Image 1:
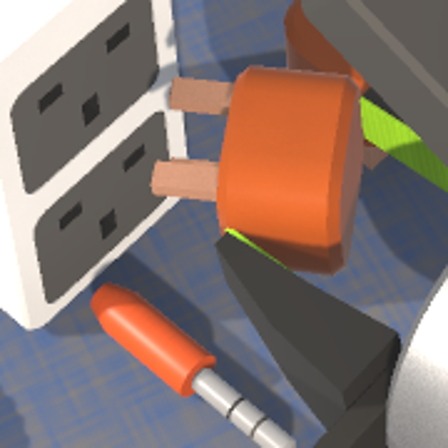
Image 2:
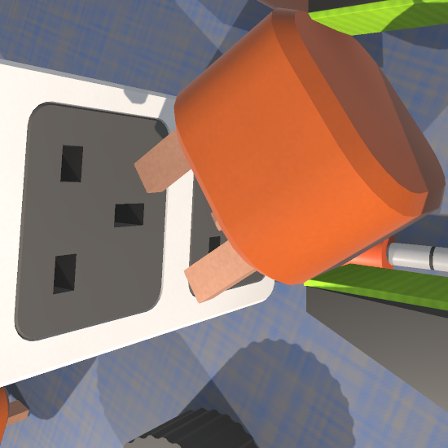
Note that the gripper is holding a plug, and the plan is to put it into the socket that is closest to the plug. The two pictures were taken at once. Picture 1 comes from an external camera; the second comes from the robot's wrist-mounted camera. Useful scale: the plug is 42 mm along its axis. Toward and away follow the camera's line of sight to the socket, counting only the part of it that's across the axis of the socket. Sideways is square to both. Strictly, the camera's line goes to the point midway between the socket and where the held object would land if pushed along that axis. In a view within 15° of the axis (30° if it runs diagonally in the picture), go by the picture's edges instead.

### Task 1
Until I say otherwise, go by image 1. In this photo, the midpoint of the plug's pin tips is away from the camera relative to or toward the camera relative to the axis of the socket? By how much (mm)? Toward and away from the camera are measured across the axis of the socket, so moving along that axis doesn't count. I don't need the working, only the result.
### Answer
Away, 2 mm
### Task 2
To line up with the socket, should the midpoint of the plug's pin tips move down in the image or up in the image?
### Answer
Up
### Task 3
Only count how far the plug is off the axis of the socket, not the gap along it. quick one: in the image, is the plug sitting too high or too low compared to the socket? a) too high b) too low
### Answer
b
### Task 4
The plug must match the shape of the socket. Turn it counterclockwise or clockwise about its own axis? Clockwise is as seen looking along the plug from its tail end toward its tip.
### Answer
Clockwise
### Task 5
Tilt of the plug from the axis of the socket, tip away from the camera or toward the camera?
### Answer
Toward
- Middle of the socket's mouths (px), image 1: (88, 91)
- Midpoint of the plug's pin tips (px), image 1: (166, 156)
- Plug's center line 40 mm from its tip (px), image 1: (341, 175)
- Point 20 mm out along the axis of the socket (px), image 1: (149, 139)
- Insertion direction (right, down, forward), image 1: [-0.71, -0.48, 0.52]
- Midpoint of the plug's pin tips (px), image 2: (202, 225)
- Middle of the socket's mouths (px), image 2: (104, 216)
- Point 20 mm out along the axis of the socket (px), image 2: (176, 223)
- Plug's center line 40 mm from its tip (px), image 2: (363, 109)
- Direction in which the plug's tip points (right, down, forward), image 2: [-0.73, 0.55, 0.40]
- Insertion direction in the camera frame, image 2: [-0.87, -0.01, 0.49]
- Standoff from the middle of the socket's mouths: 25 mm
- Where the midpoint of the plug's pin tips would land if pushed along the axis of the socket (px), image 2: (110, 216)
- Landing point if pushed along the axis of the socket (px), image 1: (88, 95)
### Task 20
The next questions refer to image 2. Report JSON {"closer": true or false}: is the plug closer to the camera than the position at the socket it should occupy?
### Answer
{"closer": false}
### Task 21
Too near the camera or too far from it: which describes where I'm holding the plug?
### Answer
Too far from it.
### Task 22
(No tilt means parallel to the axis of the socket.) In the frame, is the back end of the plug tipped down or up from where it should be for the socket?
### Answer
up
